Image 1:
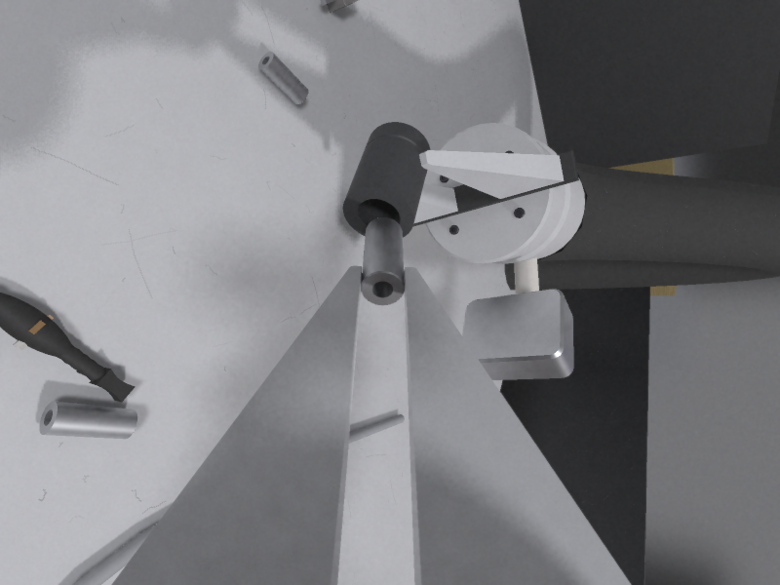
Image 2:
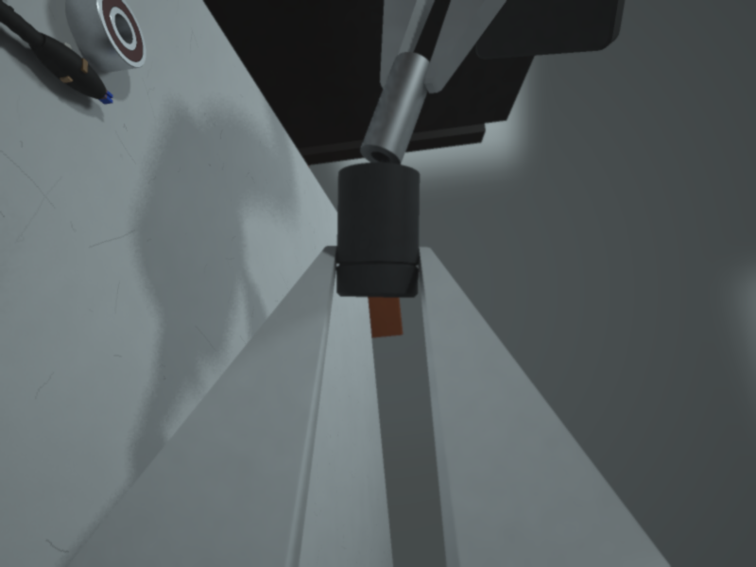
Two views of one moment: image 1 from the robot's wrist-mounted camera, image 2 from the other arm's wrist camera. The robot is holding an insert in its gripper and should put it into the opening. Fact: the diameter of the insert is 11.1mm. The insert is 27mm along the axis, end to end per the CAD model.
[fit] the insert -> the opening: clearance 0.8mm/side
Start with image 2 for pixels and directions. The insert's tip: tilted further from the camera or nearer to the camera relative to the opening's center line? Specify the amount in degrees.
Nearer, 8°

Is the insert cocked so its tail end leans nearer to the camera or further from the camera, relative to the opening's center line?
Further

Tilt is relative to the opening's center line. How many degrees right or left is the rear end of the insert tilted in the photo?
19° right.

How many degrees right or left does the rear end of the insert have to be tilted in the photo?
19° left.

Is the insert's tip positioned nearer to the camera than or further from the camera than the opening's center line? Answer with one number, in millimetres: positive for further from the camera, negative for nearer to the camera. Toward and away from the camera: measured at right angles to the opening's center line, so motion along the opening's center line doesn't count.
-4.2
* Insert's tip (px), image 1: (383, 233)
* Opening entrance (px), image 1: (378, 216)
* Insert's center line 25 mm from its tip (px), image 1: (382, 284)
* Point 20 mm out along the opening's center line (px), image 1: (361, 267)
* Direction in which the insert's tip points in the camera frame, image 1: [0.00, -0.64, 0.77]
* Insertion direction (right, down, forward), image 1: [0.21, -0.81, 0.55]
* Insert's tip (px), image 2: (380, 157)
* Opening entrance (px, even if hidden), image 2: (379, 175)
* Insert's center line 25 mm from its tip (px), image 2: (411, 74)
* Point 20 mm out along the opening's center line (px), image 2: (380, 101)
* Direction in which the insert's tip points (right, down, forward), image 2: [-0.33, 0.93, -0.14]
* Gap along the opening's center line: 3.4 mm
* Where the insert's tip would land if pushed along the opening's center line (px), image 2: (380, 170)
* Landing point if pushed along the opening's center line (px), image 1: (386, 225)
